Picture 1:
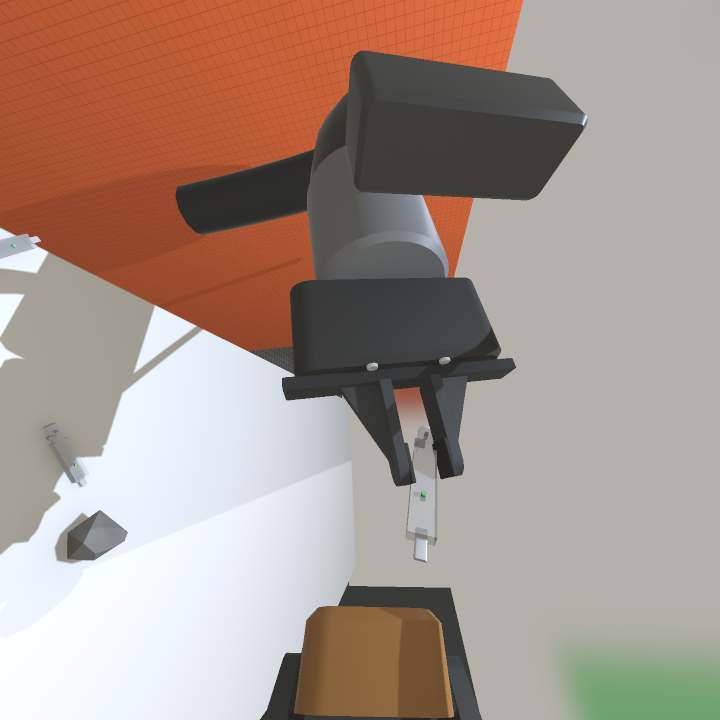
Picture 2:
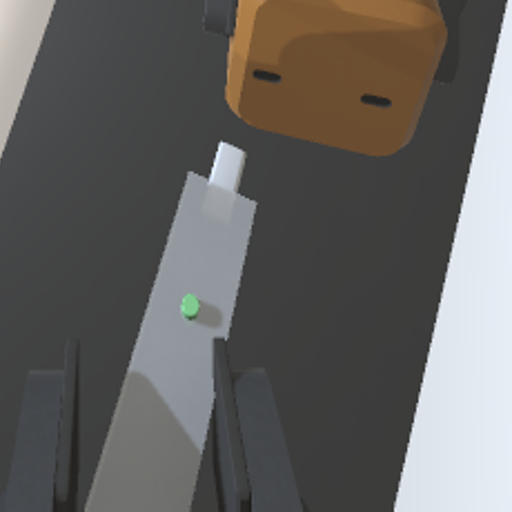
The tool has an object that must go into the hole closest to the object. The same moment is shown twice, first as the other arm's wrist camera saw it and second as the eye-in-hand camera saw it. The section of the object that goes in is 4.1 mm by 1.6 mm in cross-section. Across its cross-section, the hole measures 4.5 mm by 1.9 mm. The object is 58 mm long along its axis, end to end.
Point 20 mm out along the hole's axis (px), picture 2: (266, 200)
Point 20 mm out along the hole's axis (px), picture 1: (402, 538)
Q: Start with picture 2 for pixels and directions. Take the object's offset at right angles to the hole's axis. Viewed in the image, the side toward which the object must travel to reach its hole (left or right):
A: Right
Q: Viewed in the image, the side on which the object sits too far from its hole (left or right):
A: Left
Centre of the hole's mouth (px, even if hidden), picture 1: (408, 619)
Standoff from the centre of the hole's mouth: 13.9 mm
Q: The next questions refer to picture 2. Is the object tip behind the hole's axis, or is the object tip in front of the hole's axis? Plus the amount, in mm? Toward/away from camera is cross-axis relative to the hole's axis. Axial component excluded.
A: 0.7 mm in front
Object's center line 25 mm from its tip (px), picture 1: (423, 489)
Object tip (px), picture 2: (233, 148)
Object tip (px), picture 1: (420, 560)
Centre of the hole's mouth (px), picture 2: (266, 76)
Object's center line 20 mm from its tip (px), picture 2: (191, 306)
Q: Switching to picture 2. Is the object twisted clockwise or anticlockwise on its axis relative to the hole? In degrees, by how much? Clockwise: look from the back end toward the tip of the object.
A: Hard to tell from this view: probably between 10° clockwise and 21° anticlockwise. I'd look again from closer, or from another side.
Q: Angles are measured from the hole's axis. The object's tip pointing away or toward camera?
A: toward
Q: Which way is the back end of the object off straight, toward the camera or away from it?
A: Away from the camera, by 8°.
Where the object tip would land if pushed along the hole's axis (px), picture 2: (237, 69)
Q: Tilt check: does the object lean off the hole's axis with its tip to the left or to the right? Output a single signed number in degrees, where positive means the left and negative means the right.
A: -12
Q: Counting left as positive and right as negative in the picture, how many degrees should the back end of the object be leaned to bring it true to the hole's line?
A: -12°
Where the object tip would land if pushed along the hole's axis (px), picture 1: (426, 619)
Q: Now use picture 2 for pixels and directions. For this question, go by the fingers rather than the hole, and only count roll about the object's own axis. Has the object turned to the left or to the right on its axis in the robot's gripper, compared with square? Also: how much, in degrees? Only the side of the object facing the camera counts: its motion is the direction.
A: Can't tell exactly from this view: somewhere between 13° left and 17° right. I'd look again from closer, or from another side.
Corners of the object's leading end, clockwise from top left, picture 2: (220, 140), (246, 152), (245, 157), (219, 145)
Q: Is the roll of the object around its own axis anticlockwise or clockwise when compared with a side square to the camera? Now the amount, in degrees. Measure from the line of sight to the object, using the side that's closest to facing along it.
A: Hard to tell from this view: somewhere between 7° clockwise and 23° anticlockwise. I'd look again from closer, or from another side.
